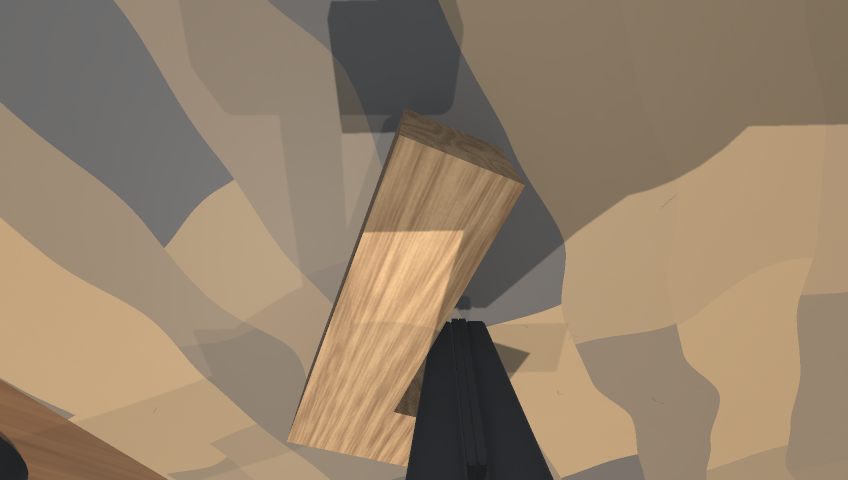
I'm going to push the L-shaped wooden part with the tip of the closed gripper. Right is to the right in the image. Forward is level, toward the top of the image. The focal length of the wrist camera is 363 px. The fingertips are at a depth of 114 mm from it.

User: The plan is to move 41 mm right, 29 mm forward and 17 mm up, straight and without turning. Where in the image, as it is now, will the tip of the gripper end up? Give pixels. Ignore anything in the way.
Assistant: (644, 295)

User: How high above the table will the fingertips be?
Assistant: 29 mm

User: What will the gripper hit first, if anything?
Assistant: Nothing

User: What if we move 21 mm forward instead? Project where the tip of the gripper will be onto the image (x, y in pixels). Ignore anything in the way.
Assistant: (461, 281)

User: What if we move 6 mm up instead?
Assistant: (459, 348)
